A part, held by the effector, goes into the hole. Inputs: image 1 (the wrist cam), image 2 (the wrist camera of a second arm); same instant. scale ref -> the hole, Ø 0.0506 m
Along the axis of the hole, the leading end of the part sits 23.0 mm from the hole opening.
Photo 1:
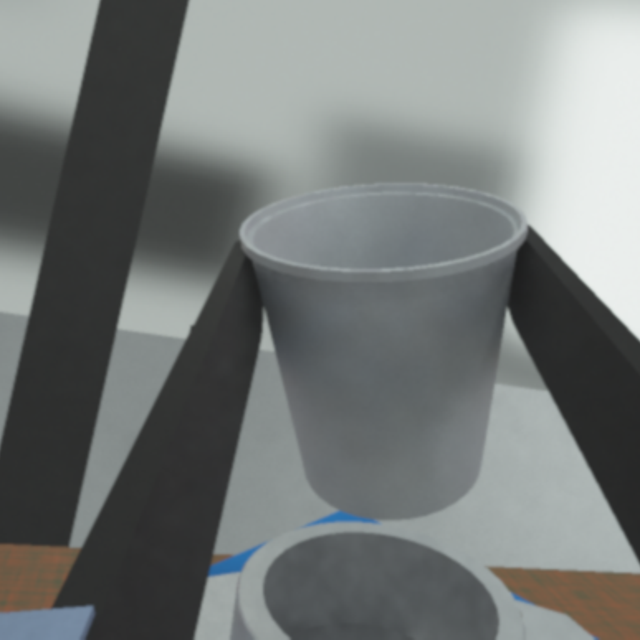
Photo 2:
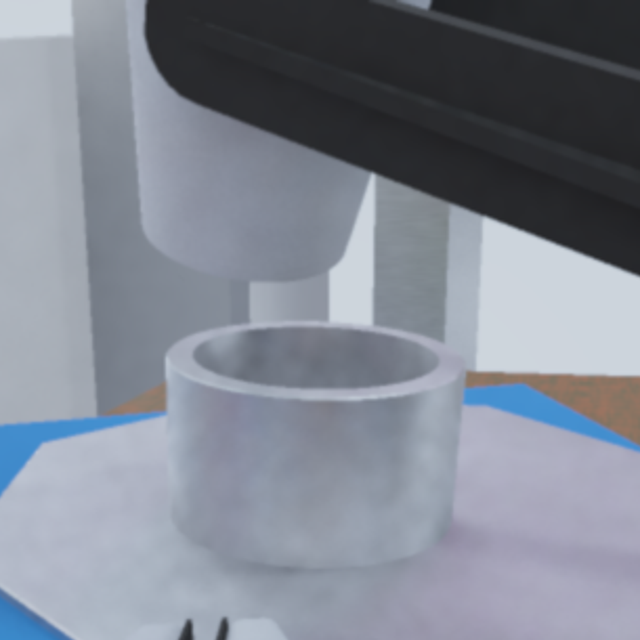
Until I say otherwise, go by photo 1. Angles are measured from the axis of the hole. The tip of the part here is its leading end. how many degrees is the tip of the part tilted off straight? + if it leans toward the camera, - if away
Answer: -16°
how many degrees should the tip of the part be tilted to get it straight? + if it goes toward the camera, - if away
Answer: +16°
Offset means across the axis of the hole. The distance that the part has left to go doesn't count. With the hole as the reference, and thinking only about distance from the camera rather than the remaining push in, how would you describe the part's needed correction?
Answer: Closer to the camera
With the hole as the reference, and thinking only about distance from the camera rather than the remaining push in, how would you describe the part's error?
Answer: Further from the camera than the target
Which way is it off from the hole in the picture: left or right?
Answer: Left
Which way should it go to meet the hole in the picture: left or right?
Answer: Right
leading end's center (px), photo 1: (392, 457)
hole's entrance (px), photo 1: (381, 593)
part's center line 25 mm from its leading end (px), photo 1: (388, 364)
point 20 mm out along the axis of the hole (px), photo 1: (394, 503)
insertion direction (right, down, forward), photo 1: [-0.14, 0.99, 0.05]
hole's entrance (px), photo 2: (315, 354)
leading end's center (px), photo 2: (245, 231)
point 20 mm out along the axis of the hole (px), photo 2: (319, 255)
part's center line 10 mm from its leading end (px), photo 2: (251, 184)
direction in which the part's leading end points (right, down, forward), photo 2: [-0.13, 0.74, 0.66]
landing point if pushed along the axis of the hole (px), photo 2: (244, 342)
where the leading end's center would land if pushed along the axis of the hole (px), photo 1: (378, 550)
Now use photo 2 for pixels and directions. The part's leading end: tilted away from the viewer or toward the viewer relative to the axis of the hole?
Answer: away
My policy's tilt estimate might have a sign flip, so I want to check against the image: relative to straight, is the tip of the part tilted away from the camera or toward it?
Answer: The tip is tilted away from the camera.
